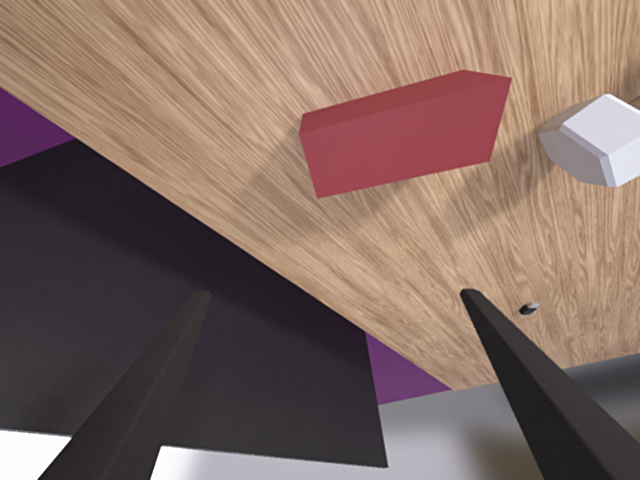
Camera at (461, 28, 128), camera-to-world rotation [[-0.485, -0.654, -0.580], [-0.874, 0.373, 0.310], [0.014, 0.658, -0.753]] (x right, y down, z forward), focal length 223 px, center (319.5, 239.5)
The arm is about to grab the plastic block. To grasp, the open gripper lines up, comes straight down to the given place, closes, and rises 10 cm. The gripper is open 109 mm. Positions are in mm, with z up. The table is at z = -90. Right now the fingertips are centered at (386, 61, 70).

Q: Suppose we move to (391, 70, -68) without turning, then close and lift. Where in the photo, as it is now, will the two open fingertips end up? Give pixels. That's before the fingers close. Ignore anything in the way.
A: (253, 165) and (375, 164)

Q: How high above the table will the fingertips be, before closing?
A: 22 mm

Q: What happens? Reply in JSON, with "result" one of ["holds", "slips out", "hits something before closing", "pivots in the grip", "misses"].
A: {"result": "hits something before closing"}
